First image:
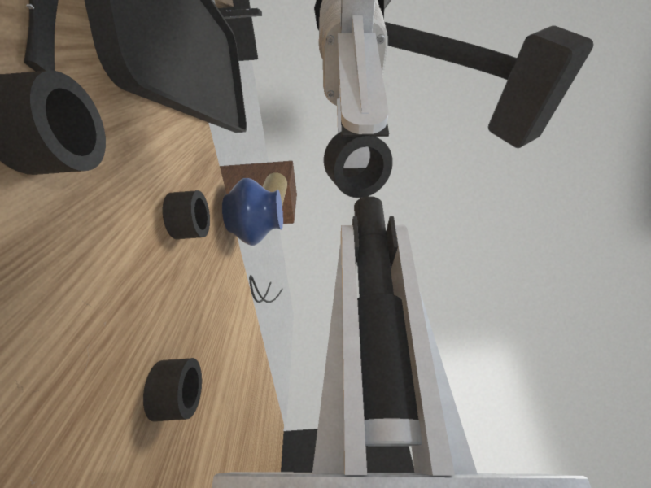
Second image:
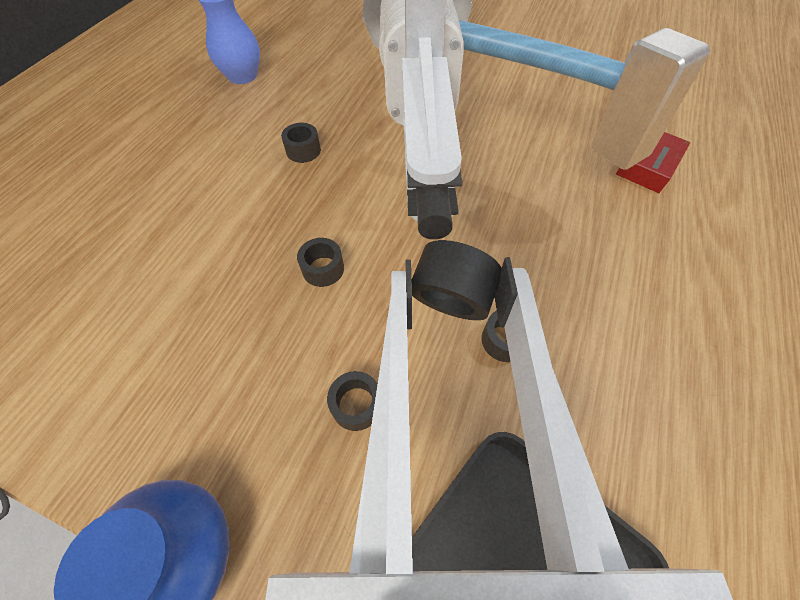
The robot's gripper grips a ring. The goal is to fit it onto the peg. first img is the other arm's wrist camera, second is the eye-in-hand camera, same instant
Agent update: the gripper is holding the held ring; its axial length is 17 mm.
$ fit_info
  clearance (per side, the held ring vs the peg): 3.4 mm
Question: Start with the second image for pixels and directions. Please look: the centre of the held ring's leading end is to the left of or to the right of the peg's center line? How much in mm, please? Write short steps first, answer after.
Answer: Leading end at (462, 261), peg at (435, 227)
Gap along the axis ≈ 14.9 mm
Pushed straight on, it lands at (458, 230)
Its miss has a component of 22.8 px right
Scale that way ≈ 2.66 px/mm
Offset = 22.8 / 2.66 = 8.6 mm
So: right, 8.6 mm

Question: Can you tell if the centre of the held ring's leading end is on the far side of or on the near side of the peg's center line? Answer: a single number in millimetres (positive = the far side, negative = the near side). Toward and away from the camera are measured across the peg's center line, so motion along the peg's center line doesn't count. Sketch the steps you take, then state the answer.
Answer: The second image: leading end at (462, 261), peg at (435, 227)
The first image: leading end at (363, 168), peg at (368, 206)
Let g be the gap along the axis, d the offset away from the second image's camera, and s the offset to the right in the second image
s ≈ 8.6 mm
In the second image it looks 12.7 mm out along the axis: 0.73 g + 0.69 d - 0.03 s = 12.7
In the first image it looks -0.4 mm across the axis (right is positive): -0.95 d + 0.3 s = -0.4
Solving: g = 14.8 mm, d = 3.1 mm
So: 3.1

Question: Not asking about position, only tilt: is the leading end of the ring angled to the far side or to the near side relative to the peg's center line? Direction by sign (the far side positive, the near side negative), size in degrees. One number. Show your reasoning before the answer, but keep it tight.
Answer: If it were straight, the ring would be seen about 52° from end-on
It's seen about 67° from end-on
Its rear end leans 67 - 52 = 15° to the far side, so its leading end points to the near side
So: -15

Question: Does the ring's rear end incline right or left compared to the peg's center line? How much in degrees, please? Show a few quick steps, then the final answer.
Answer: Leading end at (462, 261)
10 mm back along its center line: (453, 285)
If it were straight, that would be at (465, 283)
The difference has a component of 12.2 px left
At about 2.89 px/mm, that's 12.2 / 2.89 = 4.2 mm
Its rear end leans asin(4.2 / 10) = 25° that way, so its leading end points right
So: left, 25 deg
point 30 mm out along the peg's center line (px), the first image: (364, 161)
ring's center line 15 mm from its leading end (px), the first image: (352, 159)
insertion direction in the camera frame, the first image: [0.00, 0.83, -0.56]
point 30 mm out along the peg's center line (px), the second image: (441, 293)
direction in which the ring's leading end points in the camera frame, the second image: [0.36, -0.90, 0.24]
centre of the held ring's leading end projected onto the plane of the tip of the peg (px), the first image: (365, 192)

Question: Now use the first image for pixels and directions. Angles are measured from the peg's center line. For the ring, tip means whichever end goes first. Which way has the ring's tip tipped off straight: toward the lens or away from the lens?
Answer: Toward the lens, by 21°.
